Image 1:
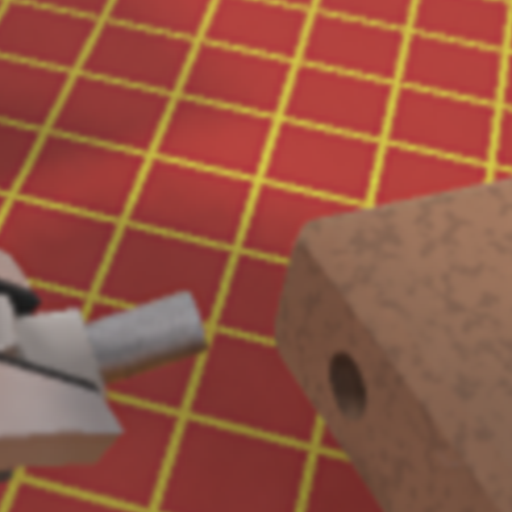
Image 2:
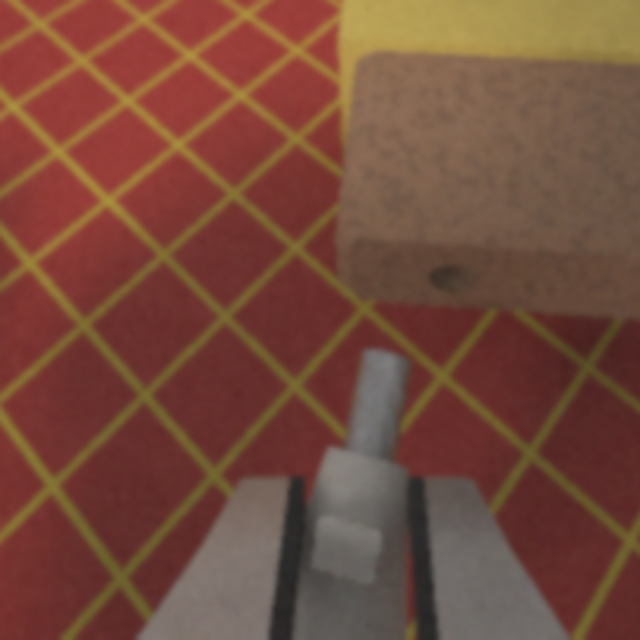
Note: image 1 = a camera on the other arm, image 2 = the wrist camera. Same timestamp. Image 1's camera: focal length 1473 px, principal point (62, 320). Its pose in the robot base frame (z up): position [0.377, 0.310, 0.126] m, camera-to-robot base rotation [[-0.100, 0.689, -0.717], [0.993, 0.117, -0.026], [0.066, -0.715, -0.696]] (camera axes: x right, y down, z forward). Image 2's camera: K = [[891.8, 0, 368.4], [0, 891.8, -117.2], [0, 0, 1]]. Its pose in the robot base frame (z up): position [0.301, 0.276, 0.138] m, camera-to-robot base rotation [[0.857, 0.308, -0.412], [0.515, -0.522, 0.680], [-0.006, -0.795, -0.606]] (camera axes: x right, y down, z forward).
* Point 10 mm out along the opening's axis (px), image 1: (253, 409)
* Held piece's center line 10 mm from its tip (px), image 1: (96, 354)
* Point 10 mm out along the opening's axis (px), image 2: (454, 357)
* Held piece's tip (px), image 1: (198, 320)
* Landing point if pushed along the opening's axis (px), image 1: (316, 293)
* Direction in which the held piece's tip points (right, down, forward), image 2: [0.22, -0.81, 0.55]
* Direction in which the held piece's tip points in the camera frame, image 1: [0.95, -0.31, -0.03]
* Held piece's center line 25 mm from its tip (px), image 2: (336, 626)
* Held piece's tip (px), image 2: (387, 356)
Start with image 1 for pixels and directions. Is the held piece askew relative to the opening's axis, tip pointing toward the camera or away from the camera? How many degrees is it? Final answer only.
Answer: Toward, 20°
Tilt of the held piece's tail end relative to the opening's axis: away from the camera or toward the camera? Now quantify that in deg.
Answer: Away, 20°
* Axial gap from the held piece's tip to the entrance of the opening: 12.6 mm
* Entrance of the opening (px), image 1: (347, 386)
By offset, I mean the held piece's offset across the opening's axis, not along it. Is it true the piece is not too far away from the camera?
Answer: No
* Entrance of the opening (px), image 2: (454, 279)
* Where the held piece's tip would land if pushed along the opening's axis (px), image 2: (393, 255)
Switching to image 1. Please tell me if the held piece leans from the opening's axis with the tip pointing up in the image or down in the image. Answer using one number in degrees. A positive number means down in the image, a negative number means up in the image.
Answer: -5
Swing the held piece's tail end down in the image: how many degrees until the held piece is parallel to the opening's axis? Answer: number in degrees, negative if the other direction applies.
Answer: -5
